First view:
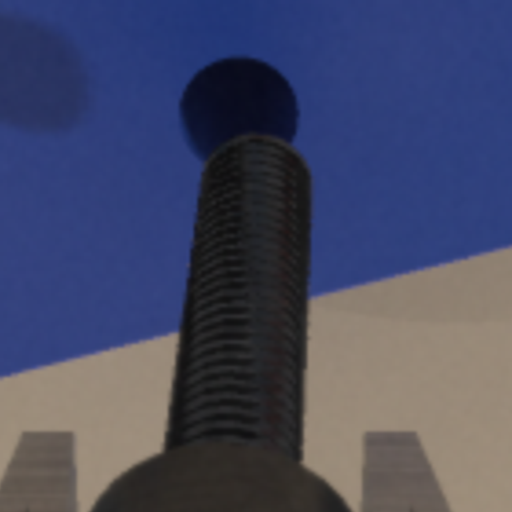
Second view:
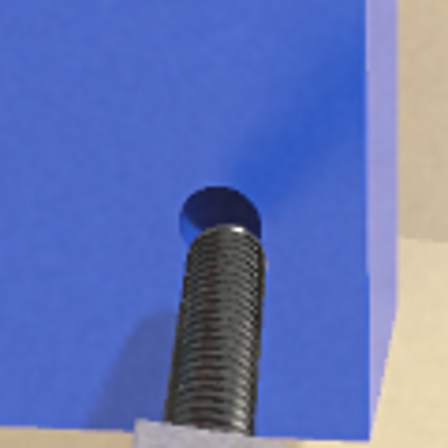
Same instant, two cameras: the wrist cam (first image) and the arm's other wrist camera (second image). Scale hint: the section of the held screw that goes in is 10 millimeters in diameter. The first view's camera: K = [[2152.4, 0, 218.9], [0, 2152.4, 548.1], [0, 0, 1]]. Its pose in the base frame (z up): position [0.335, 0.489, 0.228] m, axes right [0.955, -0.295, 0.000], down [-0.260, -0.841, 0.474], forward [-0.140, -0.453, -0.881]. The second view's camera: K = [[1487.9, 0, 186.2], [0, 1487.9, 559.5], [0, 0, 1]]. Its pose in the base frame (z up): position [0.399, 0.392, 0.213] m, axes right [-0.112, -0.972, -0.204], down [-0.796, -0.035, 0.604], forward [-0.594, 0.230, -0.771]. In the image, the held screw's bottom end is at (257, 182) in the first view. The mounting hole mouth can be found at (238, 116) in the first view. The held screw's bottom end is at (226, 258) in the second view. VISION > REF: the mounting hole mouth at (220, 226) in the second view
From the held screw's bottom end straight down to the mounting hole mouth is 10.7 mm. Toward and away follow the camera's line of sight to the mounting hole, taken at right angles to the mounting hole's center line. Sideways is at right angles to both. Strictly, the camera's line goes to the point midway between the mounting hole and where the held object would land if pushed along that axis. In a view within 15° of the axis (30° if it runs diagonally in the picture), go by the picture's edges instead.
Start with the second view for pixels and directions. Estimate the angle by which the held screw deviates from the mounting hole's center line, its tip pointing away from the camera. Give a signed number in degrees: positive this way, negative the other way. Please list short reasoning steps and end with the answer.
Tip at (226, 258)
30 mm back along its center line: (210, 406)
If it were straight, that would be at (174, 385)
The difference has a component of 7.4 px away from the camera
At about 7.87 px/mm, that's 7.4 / 7.87 = 0.9 mm
Its back end leans asin(0.9 / 30) = 2° that way, so its tip points toward the camera
Answer: -2
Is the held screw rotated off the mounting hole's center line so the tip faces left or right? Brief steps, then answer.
Tip at (226, 258)
30 mm back along its center line: (210, 406)
If it were straight, that would be at (174, 385)
The difference has a component of 41.6 px right
At about 9.4 px/mm, that's 41.6 / 9.4 = 4.4 mm
Its back end leans asin(4.4 / 30) = 8° that way, so its tip points left
Answer: Left
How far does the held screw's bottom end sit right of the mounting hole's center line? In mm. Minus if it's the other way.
2.3
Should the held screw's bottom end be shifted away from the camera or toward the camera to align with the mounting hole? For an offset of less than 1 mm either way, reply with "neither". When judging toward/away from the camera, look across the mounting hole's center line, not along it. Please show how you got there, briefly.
The second view: tip at (226, 258), mounting hole at (220, 226)
The first view: tip at (257, 182), mounting hole at (238, 116)
Let g be the gap along the axis, d the offset away from the second view's camera, and s the offset to the right in the second view
s ≈ 2.3 mm
In the second view it looks 3.2 mm out along the axis: 0.46 g + 0.89 d - 0.01 s = 3.2
In the first view it looks 1.4 mm across the axis (right is positive): -0.98 d - 0.19 s = 1.4
Solving: g = 10.6 mm, d = -1.9 mm
Answer: Away
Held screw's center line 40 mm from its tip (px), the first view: (234, 438)
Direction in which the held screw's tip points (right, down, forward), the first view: [0.05, -0.59, 0.80]
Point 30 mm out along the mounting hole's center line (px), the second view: (170, 341)
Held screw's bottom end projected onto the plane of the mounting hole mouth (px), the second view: (242, 220)
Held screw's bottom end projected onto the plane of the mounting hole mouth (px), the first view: (255, 144)
